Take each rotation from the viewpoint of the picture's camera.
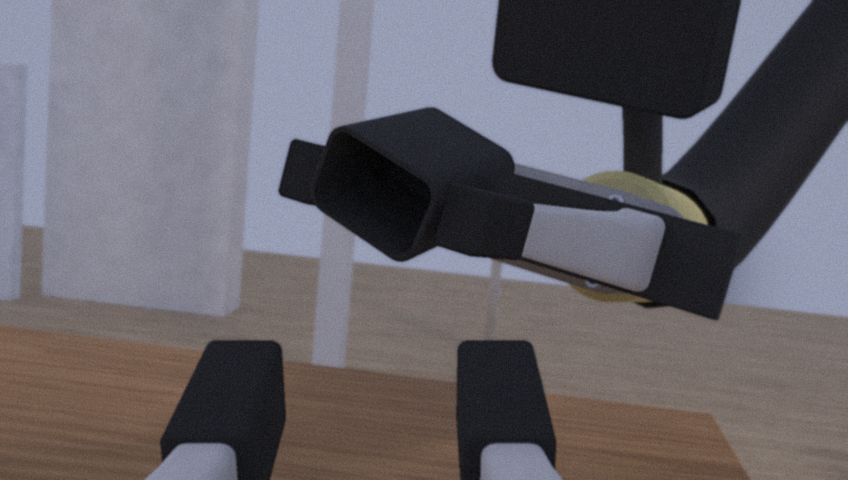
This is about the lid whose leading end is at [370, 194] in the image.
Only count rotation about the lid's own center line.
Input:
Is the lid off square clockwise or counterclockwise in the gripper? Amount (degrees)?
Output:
Clockwise, 17 deg
